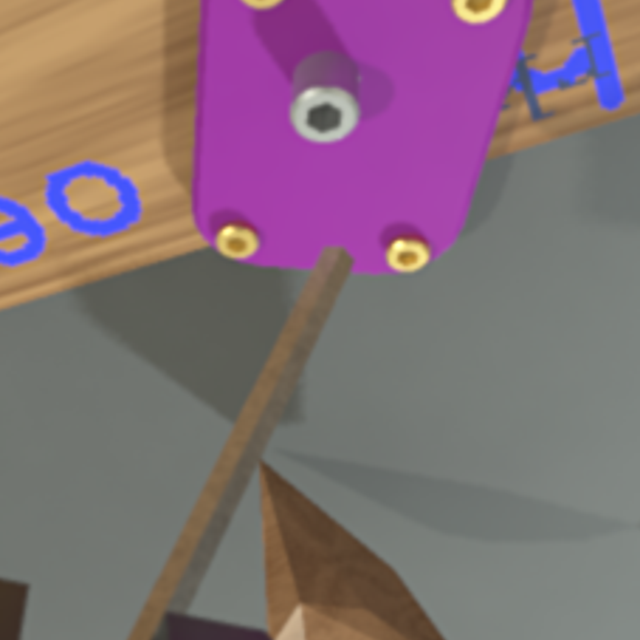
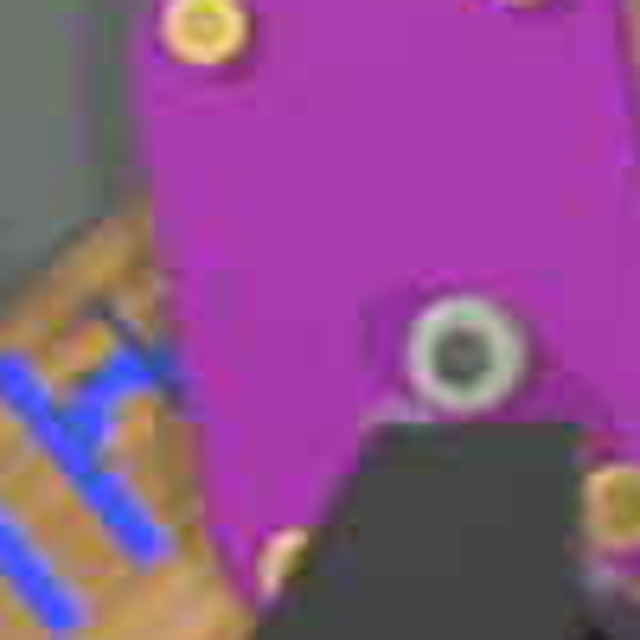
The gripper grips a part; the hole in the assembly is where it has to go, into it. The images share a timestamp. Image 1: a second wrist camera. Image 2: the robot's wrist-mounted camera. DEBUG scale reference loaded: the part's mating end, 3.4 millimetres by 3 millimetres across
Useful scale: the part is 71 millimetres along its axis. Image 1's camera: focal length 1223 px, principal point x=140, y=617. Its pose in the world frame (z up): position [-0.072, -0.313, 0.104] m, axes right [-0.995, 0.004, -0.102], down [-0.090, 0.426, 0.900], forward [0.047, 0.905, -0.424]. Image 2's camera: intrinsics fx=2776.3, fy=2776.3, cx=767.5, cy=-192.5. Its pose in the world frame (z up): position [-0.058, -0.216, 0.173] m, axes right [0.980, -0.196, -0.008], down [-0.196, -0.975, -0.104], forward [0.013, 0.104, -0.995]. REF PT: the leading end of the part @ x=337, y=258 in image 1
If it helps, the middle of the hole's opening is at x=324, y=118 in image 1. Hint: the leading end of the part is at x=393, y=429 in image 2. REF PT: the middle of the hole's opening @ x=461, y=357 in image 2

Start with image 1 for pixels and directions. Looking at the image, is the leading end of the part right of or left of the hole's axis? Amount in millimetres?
Right, 1.8 mm

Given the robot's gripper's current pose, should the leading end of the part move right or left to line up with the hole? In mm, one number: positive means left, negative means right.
1.8

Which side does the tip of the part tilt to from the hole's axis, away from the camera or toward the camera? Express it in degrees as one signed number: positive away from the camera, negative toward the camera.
8

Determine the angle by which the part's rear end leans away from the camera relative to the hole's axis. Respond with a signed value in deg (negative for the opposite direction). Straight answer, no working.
-8

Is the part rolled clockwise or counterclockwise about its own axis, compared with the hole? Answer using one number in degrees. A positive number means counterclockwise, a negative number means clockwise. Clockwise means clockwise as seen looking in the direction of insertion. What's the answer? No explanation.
-11

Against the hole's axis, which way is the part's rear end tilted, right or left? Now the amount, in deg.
Left, 17°

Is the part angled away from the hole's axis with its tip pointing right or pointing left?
Right

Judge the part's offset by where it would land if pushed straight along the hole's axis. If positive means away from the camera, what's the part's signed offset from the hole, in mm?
-1.5 mm

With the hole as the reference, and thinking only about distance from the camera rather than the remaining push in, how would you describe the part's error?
Closer to the camera than the target
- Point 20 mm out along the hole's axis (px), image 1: x=315, y=282
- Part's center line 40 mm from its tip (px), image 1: x=162, y=615
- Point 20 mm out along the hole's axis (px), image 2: x=415, y=394
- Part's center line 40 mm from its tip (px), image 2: x=582, y=600
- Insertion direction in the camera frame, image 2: [0.01, 0.10, 0.99]
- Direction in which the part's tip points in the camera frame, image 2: [-0.30, 0.05, 0.95]
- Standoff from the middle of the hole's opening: 18.6 mm
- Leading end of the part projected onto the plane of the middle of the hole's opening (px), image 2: x=439, y=391
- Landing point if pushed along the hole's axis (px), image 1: x=344, y=105
